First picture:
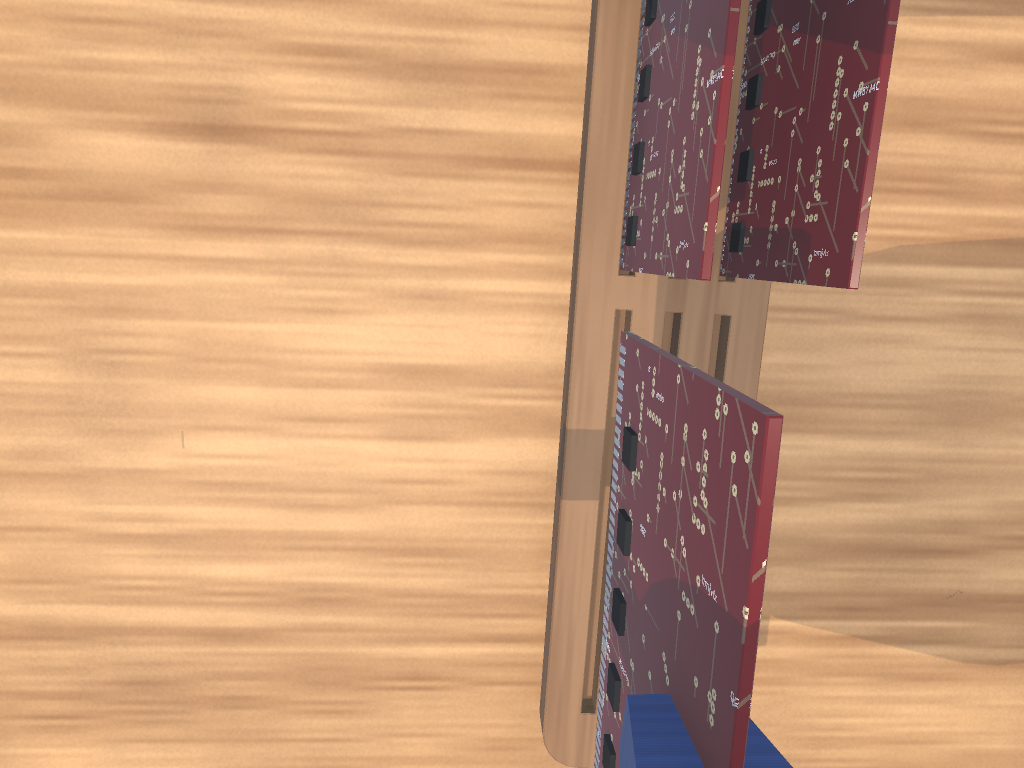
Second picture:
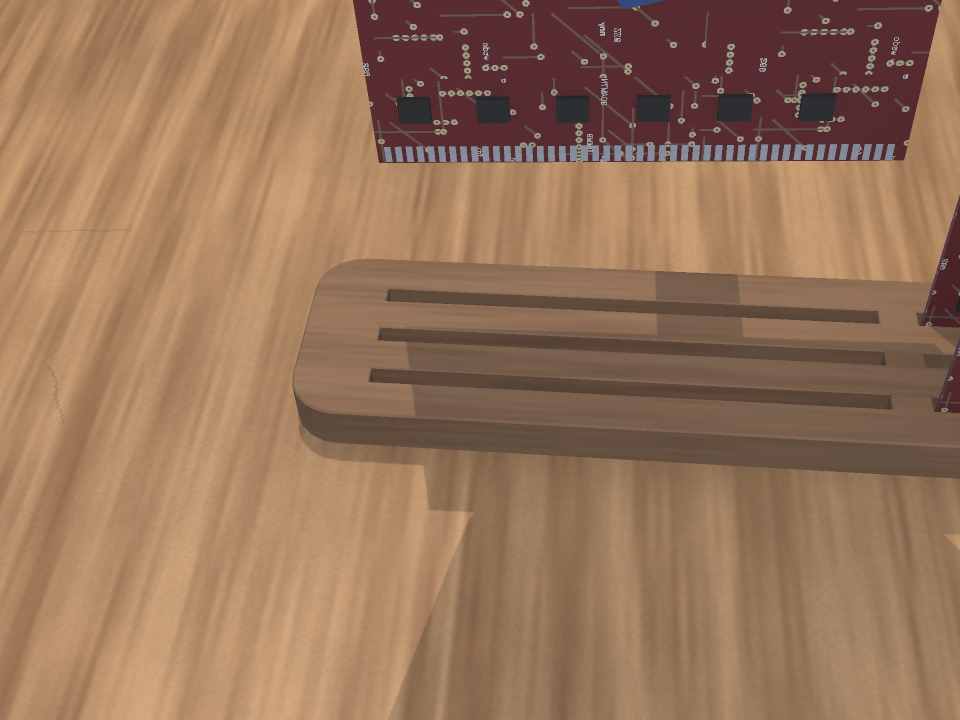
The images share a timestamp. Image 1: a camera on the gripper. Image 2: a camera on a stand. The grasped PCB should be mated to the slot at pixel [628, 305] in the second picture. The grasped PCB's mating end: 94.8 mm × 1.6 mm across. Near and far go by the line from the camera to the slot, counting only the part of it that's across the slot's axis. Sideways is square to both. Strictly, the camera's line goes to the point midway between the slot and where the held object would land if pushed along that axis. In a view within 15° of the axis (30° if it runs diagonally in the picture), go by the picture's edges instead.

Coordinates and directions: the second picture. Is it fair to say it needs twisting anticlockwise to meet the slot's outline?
No

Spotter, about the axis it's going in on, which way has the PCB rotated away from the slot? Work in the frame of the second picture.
Counterclockwise

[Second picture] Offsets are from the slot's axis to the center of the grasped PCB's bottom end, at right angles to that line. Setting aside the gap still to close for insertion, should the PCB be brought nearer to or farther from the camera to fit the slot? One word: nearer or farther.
nearer

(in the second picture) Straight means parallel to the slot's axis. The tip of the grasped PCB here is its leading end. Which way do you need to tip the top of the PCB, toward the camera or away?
away

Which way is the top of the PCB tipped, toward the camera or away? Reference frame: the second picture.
toward

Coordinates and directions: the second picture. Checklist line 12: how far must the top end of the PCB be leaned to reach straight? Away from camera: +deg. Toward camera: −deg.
2°
